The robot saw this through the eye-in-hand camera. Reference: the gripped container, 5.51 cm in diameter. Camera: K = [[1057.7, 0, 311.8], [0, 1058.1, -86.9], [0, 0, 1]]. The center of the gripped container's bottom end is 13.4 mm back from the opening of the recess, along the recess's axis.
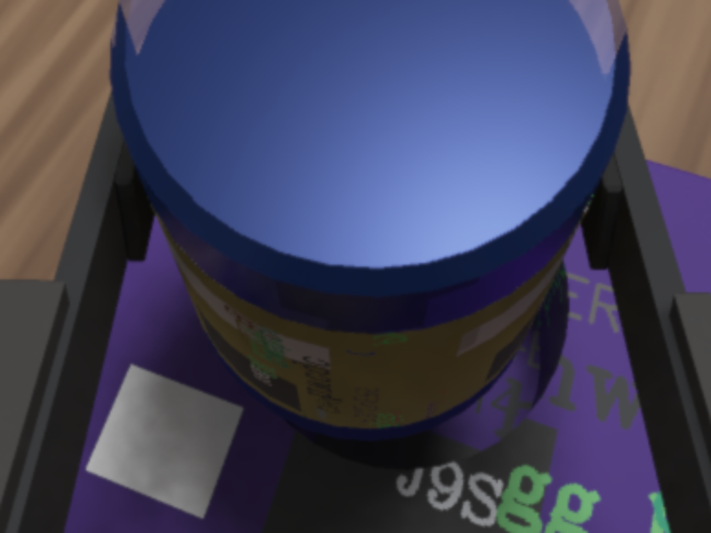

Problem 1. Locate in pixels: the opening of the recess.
[397, 281]
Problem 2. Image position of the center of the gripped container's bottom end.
[363, 254]
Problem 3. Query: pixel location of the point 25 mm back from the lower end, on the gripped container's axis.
[364, 195]
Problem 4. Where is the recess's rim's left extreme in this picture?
[230, 270]
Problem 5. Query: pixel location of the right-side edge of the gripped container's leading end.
[523, 265]
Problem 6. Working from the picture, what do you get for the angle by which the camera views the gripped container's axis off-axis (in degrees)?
18.5
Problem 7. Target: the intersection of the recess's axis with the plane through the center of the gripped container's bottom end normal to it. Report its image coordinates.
[399, 255]
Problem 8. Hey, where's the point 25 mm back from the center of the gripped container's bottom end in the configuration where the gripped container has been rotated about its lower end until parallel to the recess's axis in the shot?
[363, 196]
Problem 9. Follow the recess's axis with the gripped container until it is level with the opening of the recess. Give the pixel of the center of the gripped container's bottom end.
[363, 280]
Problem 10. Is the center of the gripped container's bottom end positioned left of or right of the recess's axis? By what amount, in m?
0.0058 m left
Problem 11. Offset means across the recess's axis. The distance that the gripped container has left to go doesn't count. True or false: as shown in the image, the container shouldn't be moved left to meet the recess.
True
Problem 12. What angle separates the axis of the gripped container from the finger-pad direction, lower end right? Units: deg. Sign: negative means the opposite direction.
-0.3
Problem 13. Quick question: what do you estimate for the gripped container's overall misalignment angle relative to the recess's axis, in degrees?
0.4
